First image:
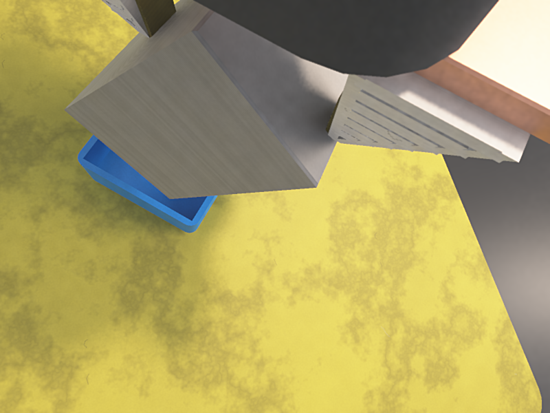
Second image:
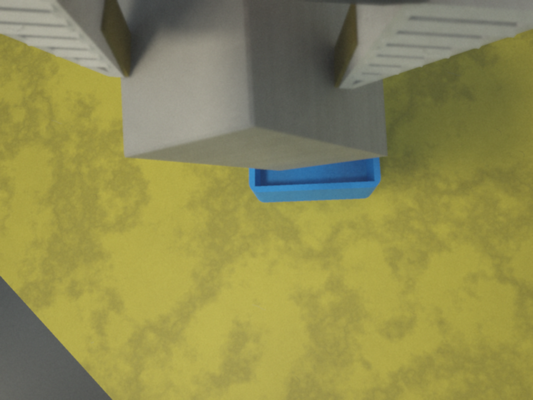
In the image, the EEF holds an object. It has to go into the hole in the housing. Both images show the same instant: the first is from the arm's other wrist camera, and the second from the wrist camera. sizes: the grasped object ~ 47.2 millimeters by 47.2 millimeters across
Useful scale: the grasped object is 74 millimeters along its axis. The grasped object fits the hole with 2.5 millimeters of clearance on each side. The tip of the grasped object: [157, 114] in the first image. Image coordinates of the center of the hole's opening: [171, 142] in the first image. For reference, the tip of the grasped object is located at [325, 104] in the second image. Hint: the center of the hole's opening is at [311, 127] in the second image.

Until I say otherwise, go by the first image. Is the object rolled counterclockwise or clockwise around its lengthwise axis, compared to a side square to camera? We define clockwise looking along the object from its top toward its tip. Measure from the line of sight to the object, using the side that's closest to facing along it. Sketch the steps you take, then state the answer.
Across its tip, its midline runs from [109, 66] to [197, 154]
Square to the camera, that would run from [129, 54] to [182, 167]
So it's rolled about 25° counterclockwise
Answer: counterclockwise

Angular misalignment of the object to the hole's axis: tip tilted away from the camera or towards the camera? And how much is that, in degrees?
14° away

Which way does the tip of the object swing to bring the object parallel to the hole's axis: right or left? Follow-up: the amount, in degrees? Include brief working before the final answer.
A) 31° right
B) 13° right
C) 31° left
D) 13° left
Tip at [157, 114]
50 mm back along its center line: [241, 81]
If it were straight, that would be at [144, 31]
The difference has a component of 93.4 px right
At about 3.63 px/mm, that's 93.4 / 3.63 = 25.7 mm
Its top leans asin(25.7 / 50) = 31° that way, so its tip points left
Answer: A

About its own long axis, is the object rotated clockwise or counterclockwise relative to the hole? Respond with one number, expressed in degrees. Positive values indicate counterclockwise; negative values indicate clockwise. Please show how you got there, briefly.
Across its tip, its midline runs from [109, 66] to [197, 154]
Matched to the hole, that would run from [107, 67] to [198, 152]
So it's rolled about 2° clockwise
Answer: -2

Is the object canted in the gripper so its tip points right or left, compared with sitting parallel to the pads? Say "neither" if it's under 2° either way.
left

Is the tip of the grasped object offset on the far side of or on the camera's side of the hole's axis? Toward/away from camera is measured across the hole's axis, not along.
far side
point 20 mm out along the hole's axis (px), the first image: [170, 124]
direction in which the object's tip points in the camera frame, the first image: [-0.73, 0.03, 0.68]
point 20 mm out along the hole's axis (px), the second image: [311, 108]
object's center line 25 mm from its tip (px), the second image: [289, 90]
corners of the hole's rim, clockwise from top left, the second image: [253, 79], [366, 70], [374, 181], [254, 186]
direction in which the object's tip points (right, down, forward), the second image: [0.62, -0.01, 0.79]
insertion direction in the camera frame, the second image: [0.11, 0.20, 0.97]
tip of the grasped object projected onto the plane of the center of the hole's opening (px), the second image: [323, 126]
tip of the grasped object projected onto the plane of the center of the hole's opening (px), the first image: [160, 136]

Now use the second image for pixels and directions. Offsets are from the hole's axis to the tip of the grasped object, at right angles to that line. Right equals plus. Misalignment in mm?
5.5 mm

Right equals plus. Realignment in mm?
-5.5 mm
